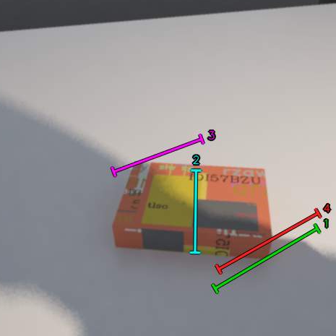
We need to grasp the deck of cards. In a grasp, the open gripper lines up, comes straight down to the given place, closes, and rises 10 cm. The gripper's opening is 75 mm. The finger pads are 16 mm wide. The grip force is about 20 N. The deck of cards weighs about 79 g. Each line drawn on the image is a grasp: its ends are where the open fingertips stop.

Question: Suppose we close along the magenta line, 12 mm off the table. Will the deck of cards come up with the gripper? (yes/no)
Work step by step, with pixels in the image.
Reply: Open fingertips: [113, 171] and [201, 139]
Way in: clear.
The fingers overlap it by 5 mm from their tips.
They only catch its edge, so the first finger pushes it aside.
Answer: no
